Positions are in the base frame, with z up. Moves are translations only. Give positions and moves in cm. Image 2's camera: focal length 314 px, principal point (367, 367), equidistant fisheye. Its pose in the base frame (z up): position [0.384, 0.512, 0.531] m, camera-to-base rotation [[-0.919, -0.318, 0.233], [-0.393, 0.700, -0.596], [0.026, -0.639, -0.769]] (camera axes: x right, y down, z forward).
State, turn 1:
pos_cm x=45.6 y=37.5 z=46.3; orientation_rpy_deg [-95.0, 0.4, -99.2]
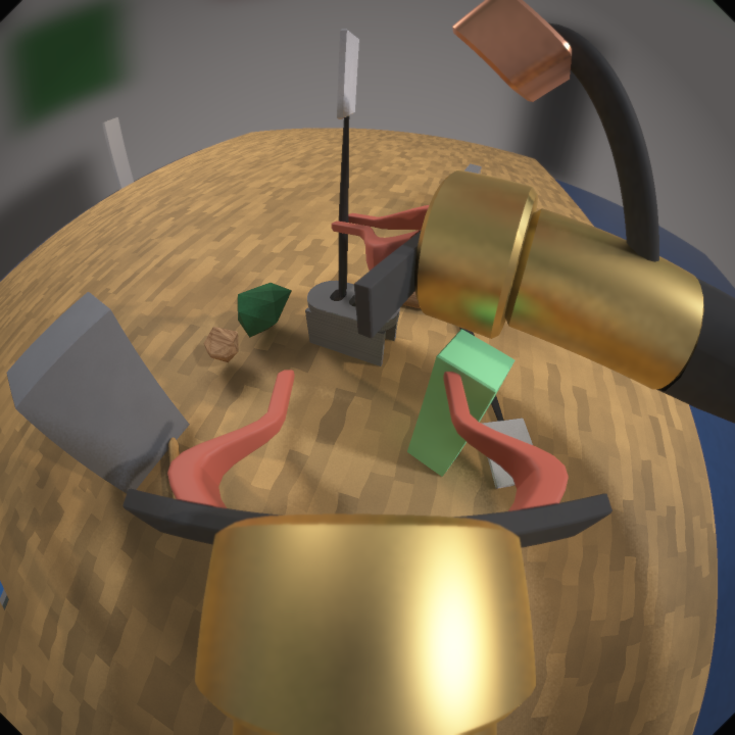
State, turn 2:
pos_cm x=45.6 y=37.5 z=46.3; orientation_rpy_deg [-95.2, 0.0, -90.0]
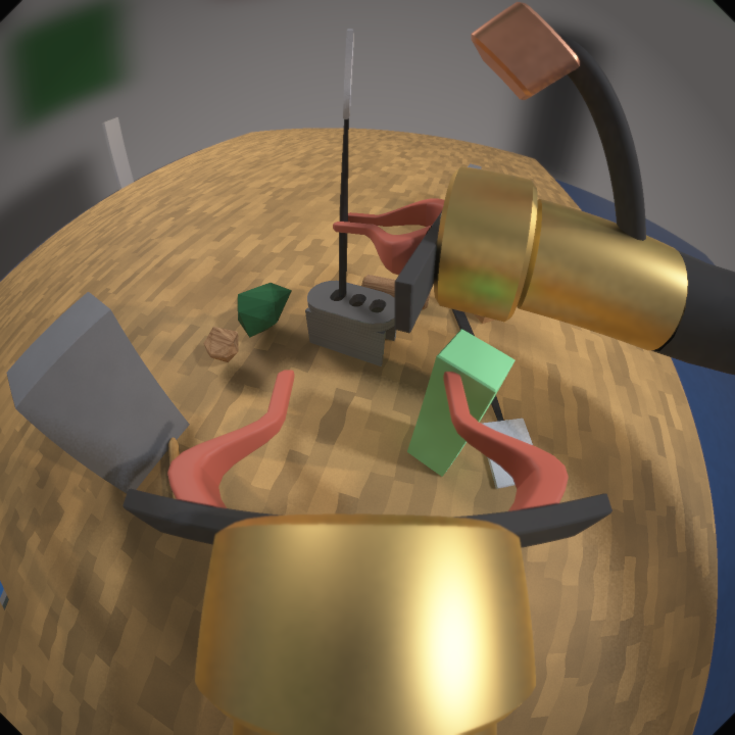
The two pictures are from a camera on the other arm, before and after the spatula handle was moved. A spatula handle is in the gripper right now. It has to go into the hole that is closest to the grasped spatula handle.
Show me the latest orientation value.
[-95.2, 0.0, -90.0]

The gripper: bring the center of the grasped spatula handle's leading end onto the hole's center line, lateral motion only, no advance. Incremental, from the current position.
x=0.3 y=0.0 z=0.0
